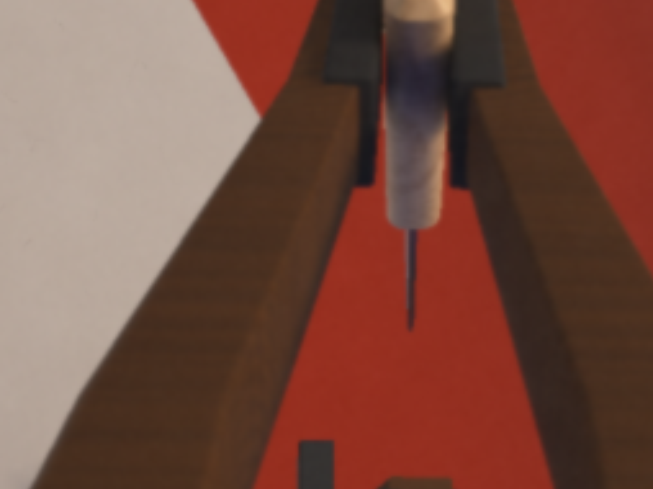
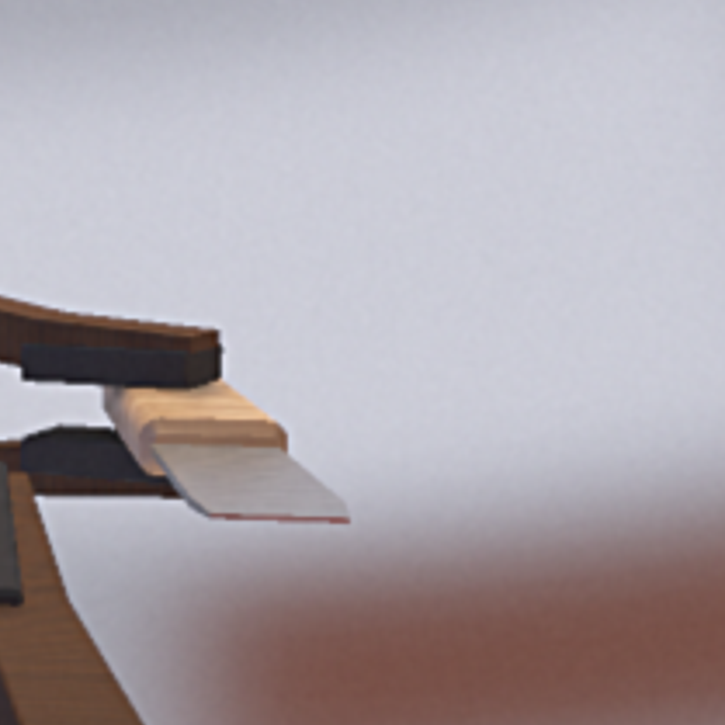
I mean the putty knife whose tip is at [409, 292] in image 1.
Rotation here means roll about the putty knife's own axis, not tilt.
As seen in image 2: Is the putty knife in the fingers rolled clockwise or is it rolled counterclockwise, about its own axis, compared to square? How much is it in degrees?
clockwise, 3 degrees
